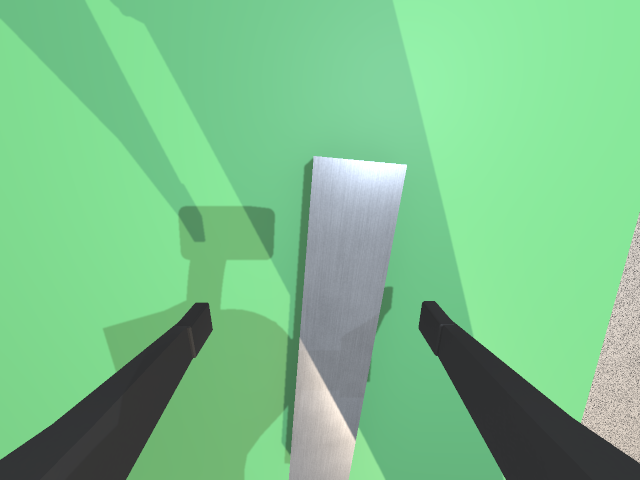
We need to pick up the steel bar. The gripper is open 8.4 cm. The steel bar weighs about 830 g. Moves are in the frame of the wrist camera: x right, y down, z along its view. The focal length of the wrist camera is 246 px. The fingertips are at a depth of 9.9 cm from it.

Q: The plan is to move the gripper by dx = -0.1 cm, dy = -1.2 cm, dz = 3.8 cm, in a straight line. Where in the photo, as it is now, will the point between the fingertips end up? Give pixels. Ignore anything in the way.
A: [316, 273]

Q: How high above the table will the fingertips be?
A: -1.0 cm

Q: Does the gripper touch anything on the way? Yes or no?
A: Yes
